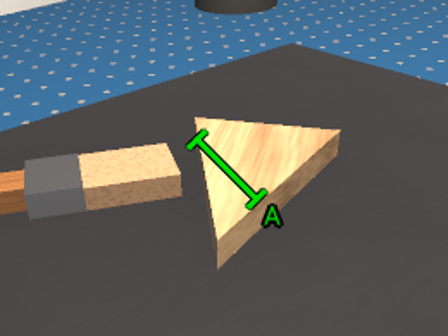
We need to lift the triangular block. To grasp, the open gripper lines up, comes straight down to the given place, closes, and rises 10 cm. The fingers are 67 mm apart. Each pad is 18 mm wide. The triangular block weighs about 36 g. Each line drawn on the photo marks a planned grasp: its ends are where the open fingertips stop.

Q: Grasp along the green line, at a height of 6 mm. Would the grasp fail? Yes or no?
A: Yes
